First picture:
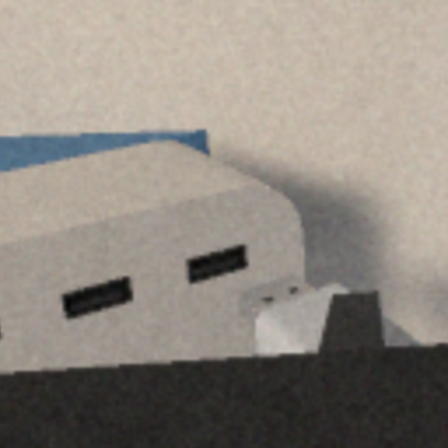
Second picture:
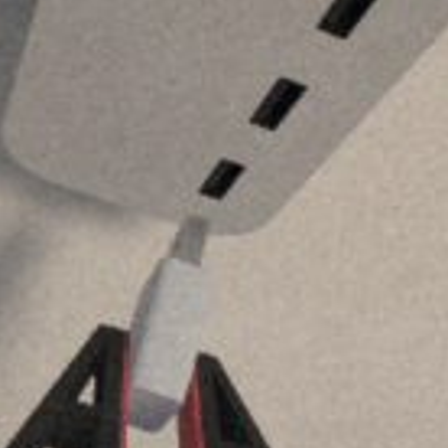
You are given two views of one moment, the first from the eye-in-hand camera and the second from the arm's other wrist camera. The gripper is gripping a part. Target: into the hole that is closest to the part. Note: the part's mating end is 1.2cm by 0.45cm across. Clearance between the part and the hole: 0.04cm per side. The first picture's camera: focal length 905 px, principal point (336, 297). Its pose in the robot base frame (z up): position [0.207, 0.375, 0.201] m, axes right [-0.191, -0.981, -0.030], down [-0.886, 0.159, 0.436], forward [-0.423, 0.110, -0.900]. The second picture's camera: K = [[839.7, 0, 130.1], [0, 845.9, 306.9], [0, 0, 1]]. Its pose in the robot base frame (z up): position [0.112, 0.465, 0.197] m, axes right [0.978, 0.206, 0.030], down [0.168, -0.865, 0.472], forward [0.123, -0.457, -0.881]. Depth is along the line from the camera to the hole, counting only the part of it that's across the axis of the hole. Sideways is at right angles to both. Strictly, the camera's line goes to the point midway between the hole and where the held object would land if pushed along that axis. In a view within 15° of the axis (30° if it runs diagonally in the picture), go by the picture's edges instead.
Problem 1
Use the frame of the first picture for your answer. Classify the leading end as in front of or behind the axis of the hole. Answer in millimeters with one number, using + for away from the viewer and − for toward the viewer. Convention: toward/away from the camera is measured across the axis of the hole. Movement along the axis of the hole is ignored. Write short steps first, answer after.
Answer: The first picture: leading end at (266, 293), hole at (217, 263)
The second picture: leading end at (190, 232), hole at (221, 180)
Let g be the gap along the axis, d the offset away from the first picture's camera, and s the offset downward in the first picture
s ≈ -0.6 mm
In the first picture it looks 10.3 mm out along the axis: 0.55 g + 0.83 d = 10.3
In the second picture it looks 10.5 mm out along the axis: 0.8 g + 0.27 d - 0.54 s = 10.5
Solving: g = 11.0 mm, d = 5.1 mm
Answer: 5.1
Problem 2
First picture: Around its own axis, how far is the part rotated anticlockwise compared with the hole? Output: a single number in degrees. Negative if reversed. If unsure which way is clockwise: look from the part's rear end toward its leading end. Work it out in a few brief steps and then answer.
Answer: Across its leading end, its midline runs from (237, 303) to (293, 282)
Matched to the hole, that would run from (237, 301) to (293, 284)
So it's rolled about 4° anticlockwise
Answer: 4
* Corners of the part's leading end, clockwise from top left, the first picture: (236, 293), (292, 272), (294, 293), (238, 314)
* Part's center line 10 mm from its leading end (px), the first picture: (294, 315)
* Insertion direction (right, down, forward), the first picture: [-0.56, -0.34, 0.76]
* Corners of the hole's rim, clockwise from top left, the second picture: (221, 157), (247, 166), (220, 201), (196, 192)
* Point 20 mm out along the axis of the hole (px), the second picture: (206, 268)
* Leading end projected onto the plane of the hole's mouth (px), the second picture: (198, 185)
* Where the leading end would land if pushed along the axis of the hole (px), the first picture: (237, 273)
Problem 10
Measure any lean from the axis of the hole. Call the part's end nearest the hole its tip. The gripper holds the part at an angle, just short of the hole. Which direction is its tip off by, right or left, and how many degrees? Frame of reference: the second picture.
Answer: Right, 4 degrees
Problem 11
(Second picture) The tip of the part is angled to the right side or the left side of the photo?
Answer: It is angled to the right side.
